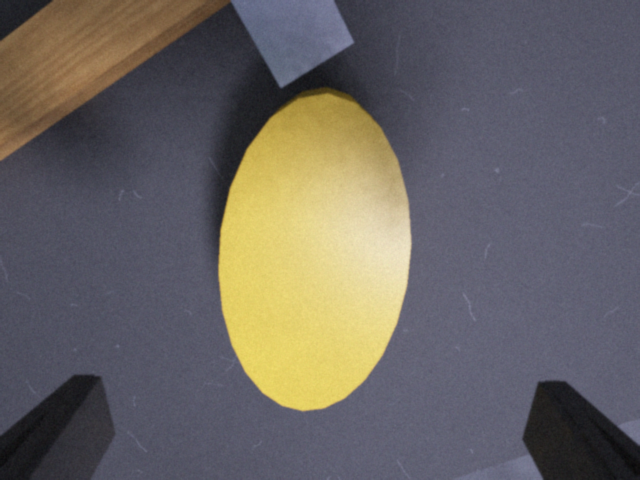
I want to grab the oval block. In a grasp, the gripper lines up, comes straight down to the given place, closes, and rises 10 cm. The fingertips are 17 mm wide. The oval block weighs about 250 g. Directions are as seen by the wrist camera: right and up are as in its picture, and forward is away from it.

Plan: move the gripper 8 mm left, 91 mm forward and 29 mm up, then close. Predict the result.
It's held firmly, and lifts cleanly.

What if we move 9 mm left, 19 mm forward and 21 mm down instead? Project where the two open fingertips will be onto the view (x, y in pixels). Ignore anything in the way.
(110, 454) and (460, 458)

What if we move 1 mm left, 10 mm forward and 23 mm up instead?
(125, 296) and (505, 301)

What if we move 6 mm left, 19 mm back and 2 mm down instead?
(24, 454) and (546, 461)

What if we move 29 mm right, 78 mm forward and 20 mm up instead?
(275, 281) and (504, 284)
